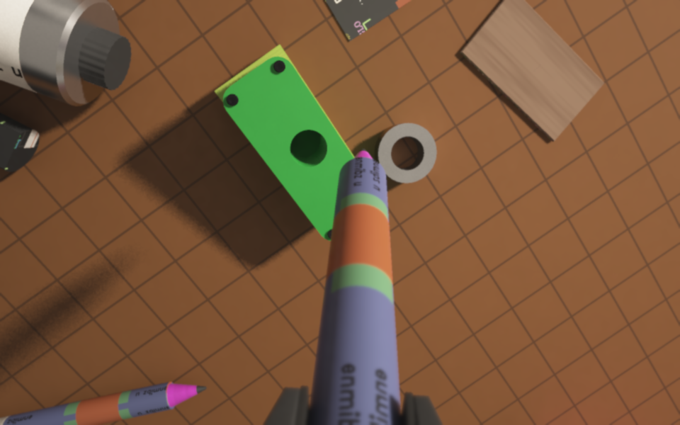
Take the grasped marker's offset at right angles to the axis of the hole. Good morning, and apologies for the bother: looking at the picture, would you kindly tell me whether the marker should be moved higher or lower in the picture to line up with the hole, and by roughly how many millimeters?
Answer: Lower, by 7.8 mm
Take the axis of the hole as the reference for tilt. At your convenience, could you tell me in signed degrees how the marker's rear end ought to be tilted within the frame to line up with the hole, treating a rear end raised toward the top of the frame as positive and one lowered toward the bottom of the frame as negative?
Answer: +15°
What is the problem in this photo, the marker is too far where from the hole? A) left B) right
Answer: B
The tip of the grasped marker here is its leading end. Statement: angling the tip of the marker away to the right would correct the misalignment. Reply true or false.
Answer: false
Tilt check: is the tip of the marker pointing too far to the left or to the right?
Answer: right
